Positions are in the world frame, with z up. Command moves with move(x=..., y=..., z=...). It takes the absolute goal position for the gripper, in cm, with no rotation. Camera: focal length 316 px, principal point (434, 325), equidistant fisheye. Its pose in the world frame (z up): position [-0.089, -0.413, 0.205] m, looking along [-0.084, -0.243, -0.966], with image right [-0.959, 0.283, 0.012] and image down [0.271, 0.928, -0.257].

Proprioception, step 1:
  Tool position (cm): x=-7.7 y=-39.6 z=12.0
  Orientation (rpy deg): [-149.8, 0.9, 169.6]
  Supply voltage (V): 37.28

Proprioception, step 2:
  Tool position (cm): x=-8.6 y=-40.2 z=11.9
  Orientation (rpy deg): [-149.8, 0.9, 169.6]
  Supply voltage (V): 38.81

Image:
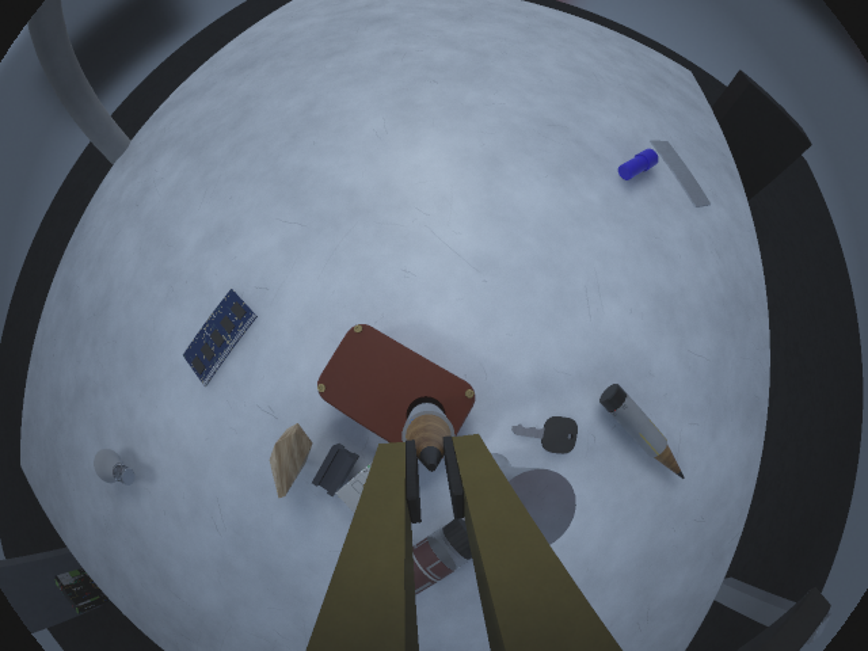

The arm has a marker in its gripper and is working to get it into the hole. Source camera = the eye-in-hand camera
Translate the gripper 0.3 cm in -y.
move(x=-8.6, y=-40.5, z=11.9)
